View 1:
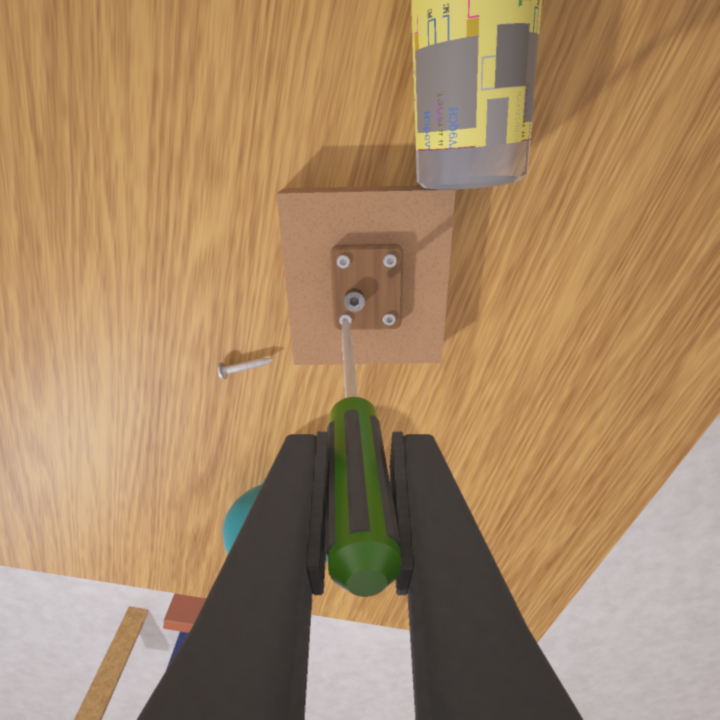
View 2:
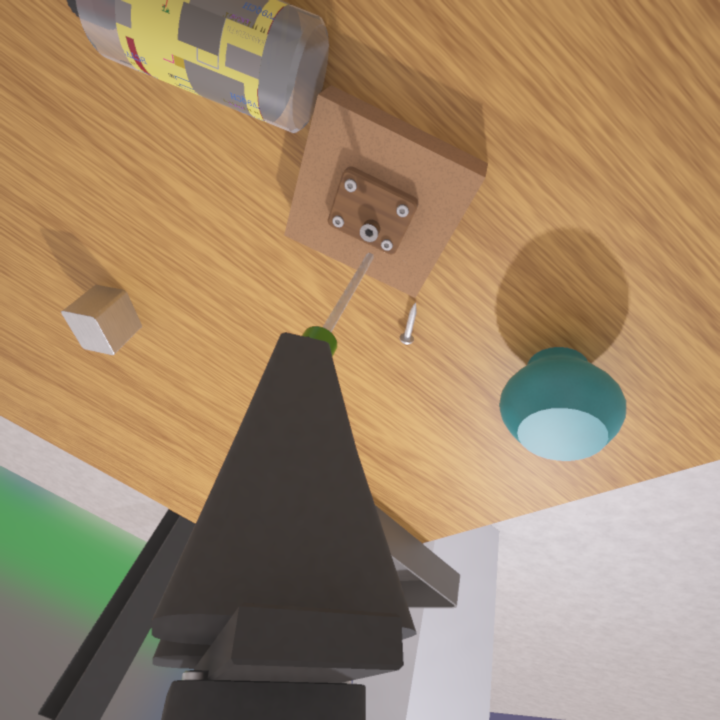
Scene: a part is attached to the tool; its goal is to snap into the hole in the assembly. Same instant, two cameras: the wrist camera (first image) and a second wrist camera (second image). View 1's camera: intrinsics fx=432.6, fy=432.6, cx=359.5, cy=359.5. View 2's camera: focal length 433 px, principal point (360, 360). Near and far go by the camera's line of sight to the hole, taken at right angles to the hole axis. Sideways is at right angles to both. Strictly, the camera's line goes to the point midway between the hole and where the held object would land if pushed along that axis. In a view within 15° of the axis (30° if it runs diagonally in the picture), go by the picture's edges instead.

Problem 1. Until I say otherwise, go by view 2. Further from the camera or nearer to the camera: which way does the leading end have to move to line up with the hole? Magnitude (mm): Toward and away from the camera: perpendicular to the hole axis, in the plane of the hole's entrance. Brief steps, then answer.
View 2: leading end at (370, 255), hole at (368, 233)
View 1: leading end at (345, 324), hole at (354, 302)
Let g be the gap along the axis, d the offset away from view 2's camera, and s the offset to the right in view 2
s ≈ 5.5 mm
In view 2 it looks 8.2 mm out along the axis: 0.52 g + 0.86 d - 0.02 s = 8.2
In view 1 it looks -3.1 mm across the axis (right is positive): -1.0 d - 0.02 s = -3.1
Solving: g = 11.0 mm, d = 3.0 mm
Final answer: 3.0 mm nearer
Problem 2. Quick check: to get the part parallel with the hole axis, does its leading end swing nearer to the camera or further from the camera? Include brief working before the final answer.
If it were straight, the part would be seen about 33° from end-on
It's seen about 30° from end-on
Its tail end leans 33 - 30 = 3° nearer to the camera, so its leading end points further from the camera
Final answer: nearer
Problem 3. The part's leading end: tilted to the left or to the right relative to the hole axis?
right
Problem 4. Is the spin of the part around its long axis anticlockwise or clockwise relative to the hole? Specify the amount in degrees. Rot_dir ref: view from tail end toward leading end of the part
Can't tell exactly from this view: probably between 16 degrees clockwise and 12 degrees anticlockwise. A closer look or another angle would help.
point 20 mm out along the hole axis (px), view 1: (353, 320)
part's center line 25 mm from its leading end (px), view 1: (348, 351)
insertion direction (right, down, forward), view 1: [0.00, -0.47, 0.88]
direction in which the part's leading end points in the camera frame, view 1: [-0.06, -0.44, 0.89]
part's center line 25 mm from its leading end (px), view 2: (354, 282)
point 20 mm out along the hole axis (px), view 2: (356, 254)
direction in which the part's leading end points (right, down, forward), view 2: [0.28, -0.62, 0.73]
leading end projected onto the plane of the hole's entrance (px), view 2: (376, 244)
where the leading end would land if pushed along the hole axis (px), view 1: (346, 313)
